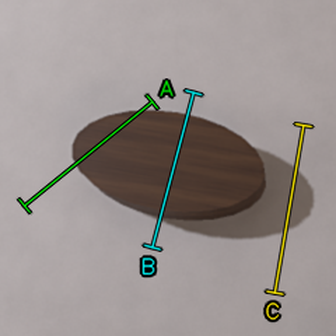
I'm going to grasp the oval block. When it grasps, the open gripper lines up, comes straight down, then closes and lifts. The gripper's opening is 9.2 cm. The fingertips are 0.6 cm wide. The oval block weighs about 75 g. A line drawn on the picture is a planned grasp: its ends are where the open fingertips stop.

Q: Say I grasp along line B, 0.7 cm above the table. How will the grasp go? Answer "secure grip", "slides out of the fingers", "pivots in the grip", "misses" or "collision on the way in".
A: secure grip
